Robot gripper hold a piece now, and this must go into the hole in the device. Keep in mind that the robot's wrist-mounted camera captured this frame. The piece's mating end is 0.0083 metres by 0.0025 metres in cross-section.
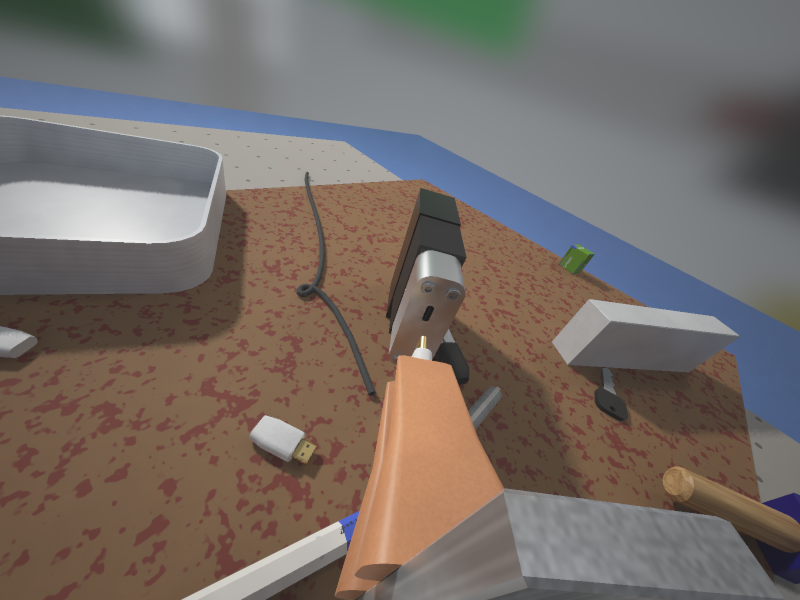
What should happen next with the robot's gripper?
Tilt the piece's rear end 3° right and 4° closer to the camera, pivoting on its tip. Shift the piece 3 mm right and 1 mm farther from the camera. Then guide it straight in.

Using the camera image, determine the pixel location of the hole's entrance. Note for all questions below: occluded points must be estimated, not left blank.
[427, 313]

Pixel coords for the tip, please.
[421, 342]

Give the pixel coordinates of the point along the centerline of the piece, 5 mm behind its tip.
[420, 353]

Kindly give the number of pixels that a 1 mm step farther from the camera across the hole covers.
1.8

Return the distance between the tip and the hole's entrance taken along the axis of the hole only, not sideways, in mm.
17

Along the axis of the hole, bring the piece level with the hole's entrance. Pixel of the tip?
[421, 312]

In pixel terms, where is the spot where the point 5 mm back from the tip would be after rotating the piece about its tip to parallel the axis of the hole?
[421, 352]

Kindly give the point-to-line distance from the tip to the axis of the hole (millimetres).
3

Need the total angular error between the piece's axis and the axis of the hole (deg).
5
